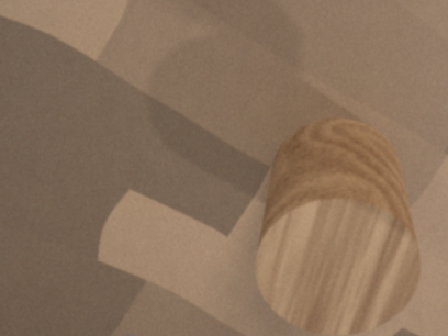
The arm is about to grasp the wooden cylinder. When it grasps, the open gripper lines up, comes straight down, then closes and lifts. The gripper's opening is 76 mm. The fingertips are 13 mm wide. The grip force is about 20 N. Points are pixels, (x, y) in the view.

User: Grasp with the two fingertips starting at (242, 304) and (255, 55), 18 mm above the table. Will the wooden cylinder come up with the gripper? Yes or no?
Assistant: No
